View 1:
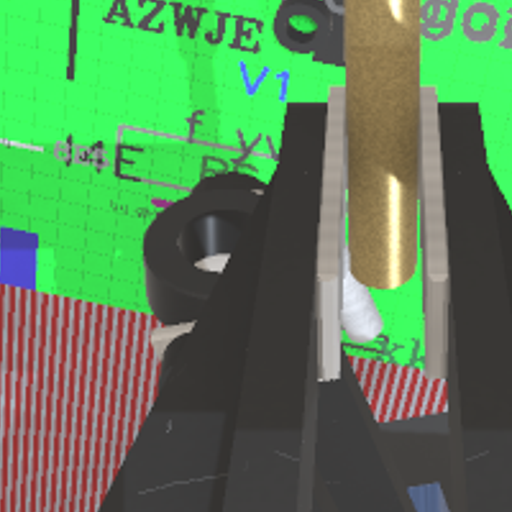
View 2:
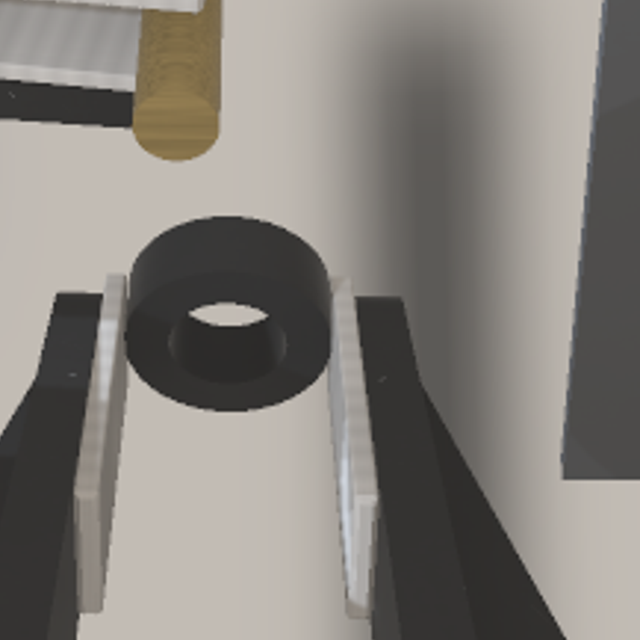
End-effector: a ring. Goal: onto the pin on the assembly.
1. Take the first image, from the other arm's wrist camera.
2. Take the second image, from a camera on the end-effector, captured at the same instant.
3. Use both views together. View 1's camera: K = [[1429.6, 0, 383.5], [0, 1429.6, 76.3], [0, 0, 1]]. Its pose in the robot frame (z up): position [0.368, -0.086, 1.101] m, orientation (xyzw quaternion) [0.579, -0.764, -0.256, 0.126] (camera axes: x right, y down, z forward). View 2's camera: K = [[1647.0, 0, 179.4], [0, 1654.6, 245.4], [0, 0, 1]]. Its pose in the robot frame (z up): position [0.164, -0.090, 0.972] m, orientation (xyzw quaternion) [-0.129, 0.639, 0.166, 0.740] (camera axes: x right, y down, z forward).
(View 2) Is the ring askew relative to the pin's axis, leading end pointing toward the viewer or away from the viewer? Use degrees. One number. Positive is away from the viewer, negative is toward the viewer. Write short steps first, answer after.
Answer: If it were straight, the ring would be seen about 43° from end-on
It's seen about 46° from end-on
Its tail end leans 46 - 43 = 3° away from the viewer, so its leading end points toward the viewer
So: -3
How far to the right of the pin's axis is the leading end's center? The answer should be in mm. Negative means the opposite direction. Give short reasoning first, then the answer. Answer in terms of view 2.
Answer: Leading end at (229, 286), pin at (175, 126)
Gap along the axis ≈ 0.5 mm
Pushed straight on, it lands at (229, 282)
Its miss has a component of 58.0 px to the right
Scale that way ≈ 12.47 px/mm
Offset = 58.0 / 12.47 = 4.7 mm
So: 4.7
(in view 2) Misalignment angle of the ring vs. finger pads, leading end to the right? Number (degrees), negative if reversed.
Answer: 1
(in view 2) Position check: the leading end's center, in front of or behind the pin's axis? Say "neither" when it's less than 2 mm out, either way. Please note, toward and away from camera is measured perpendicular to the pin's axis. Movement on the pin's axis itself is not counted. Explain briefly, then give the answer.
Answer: View 2: leading end at (229, 286), pin at (175, 126)
View 1: leading end at (224, 239), pin at (382, 265)
Let g be the gap along the axis, d the offset away from view 2's camera, and s the offset to the right in view 2
s ≈ 4.7 mm
In view 2 it looks 13.0 mm out along the axis: 0.61 g + 0.79 d - 0.02 s = 13.0
In view 1 it looks -16.3 mm across the axis (right is positive): -1.0 d - 0.02 s = -16.3
Solving: g = 0.5 mm, d = 16.2 mm
So: behind
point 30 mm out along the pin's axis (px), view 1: (382, 457)
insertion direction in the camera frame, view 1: [0.00, -0.80, -0.60]
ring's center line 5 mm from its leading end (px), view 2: (228, 331)
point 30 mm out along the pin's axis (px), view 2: (160, 418)
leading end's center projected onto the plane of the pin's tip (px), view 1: (224, 236)
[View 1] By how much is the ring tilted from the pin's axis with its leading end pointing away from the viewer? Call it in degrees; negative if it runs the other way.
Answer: 0
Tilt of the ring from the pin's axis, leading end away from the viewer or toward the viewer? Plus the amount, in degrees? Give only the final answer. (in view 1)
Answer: 0°
